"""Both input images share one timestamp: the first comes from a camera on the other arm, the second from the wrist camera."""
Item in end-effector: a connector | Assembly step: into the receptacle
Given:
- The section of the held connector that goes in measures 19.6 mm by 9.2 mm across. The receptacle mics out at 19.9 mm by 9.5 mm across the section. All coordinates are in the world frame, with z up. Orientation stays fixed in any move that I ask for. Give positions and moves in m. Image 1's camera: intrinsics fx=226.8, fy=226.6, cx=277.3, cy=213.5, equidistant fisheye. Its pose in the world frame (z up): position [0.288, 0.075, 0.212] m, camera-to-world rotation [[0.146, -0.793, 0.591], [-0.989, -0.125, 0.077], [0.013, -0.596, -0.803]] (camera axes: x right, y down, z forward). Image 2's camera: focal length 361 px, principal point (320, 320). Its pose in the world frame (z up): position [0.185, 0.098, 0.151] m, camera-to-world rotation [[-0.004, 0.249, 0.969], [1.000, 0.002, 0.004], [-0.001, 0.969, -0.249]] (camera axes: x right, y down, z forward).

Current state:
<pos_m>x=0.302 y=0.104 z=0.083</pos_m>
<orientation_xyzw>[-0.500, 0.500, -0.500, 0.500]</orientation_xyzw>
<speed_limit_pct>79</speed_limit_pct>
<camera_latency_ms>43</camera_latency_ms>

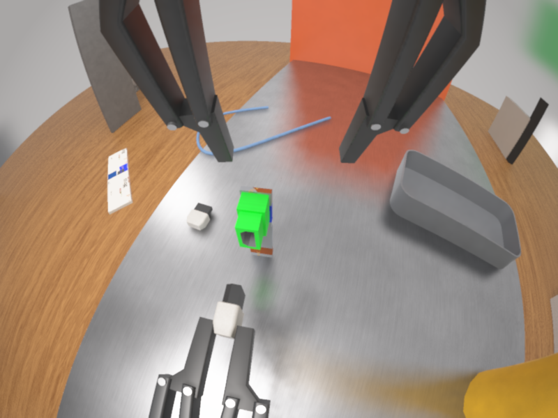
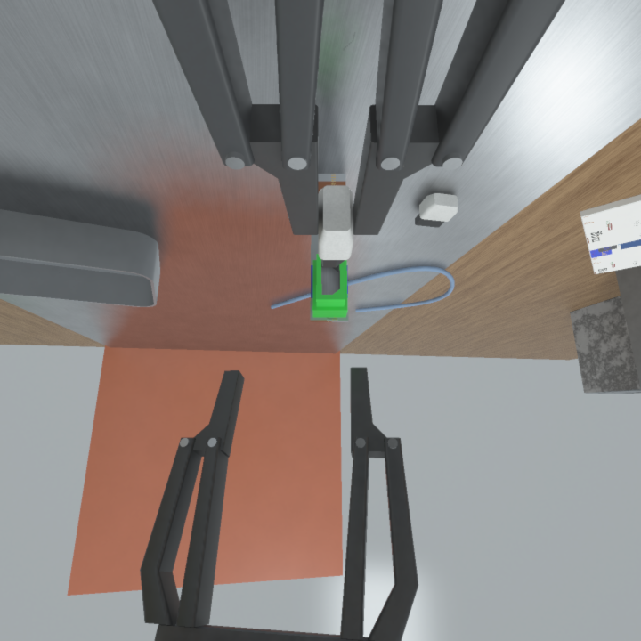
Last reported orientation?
[-0.500, 0.500, -0.500, 0.500]
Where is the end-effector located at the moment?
x=0.302 y=0.104 z=0.083
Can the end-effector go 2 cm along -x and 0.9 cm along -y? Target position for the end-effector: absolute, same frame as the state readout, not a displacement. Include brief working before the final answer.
Now at x=0.302 y=0.104 z=0.083
Move by x=-0.020 y=-0.009 z=0.000
x: 0.302 - 0.020 = 0.282
y: 0.104 - 0.009 = 0.095
z: 0.083 + 0.000 = 0.083
So: x=0.282 y=0.095 z=0.083
